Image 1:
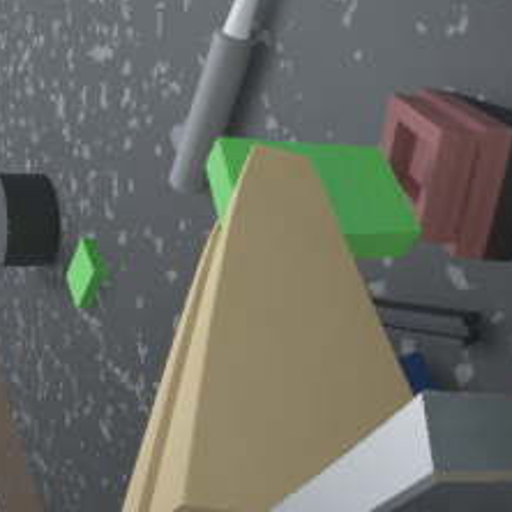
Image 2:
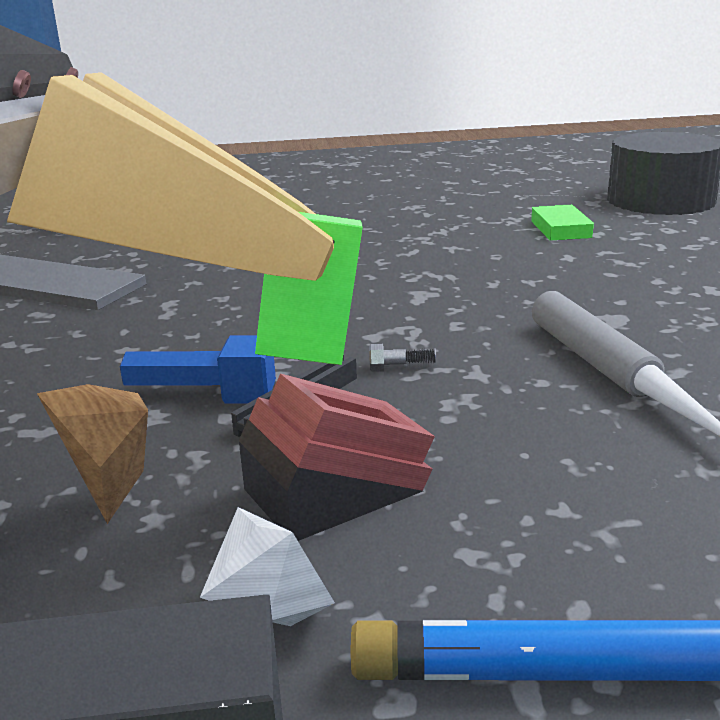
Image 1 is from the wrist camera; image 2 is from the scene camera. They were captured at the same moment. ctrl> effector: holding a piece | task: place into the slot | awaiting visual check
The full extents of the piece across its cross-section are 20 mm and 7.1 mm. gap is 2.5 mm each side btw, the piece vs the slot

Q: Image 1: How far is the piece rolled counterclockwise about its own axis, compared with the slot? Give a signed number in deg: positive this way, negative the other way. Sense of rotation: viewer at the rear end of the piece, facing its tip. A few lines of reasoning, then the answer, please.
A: Across its tip, its midline runs from (373,159) to (413,244)
Matched to the slot, that would run from (364,181) to (424,221)
So it's rolled about 29° clockwise
So: -29

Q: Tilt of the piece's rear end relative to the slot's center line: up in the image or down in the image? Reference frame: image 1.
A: Down

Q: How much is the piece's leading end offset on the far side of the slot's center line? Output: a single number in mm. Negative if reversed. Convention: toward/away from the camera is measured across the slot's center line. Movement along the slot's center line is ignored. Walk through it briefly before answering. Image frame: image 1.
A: Image 1: tip at (392,200), slot at (402,160)
Image 2: tip at (298,355), slot at (358,405)
Let g be the gap along the axis, d the offset away from image 1's camera, and s the offset downward in image 1
s ≈ 8.0 mm
In image 1 it looks 0.8 mm out along the axis: 0.94 g + 0.33 d - 0.01 s = 0.8
In image 2 it looks -17.4 mm across the axis (right is positive): 0.56 d - 0.83 s = -17.4
Solving: g = 7.7 mm, d = -19.2 mm
So: -19.2

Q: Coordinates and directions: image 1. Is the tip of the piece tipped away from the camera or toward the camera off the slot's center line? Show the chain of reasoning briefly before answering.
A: If it were straight, the piece would be seen about 71° from end-on
It's seen about 55° from end-on
Its rear end leans 71 - 55 = 16° toward the camera, so its tip points away from the camera
So: Away
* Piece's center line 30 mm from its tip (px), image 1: (238,197)
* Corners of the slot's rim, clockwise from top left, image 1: (392,118), (427,149), (413,208), (381,169)
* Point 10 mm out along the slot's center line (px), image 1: (357,154)
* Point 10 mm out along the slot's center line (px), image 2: (374,368)
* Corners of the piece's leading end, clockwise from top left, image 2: (256,344), (340,355), (341,365), (254,354)
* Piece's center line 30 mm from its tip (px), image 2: (315,228)
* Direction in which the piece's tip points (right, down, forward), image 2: [-0.15, 0.93, 0.33]
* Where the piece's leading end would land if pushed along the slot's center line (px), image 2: (286,384)
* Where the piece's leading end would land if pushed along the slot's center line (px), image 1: (431,204)

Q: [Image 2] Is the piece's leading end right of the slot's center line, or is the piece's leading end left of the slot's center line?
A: Left

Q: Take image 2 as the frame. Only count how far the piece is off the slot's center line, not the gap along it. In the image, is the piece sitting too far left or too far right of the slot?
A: Left
